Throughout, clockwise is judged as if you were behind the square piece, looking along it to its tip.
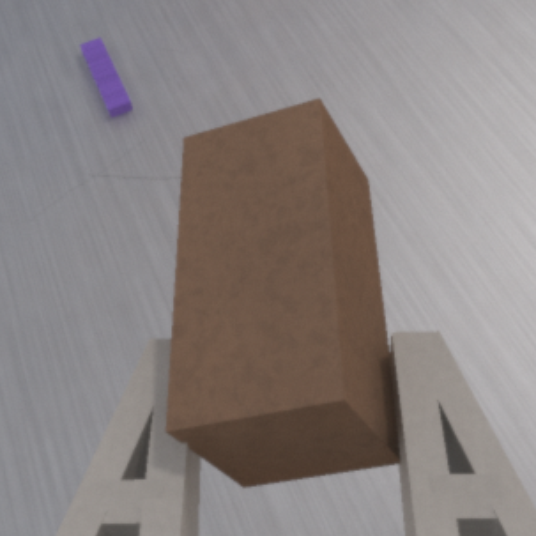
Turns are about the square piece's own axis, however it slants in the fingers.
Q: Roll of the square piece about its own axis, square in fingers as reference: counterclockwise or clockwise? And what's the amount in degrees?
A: Counterclockwise, 20°
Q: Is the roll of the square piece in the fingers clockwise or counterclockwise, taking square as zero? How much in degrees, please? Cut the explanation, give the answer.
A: Counterclockwise, 20°
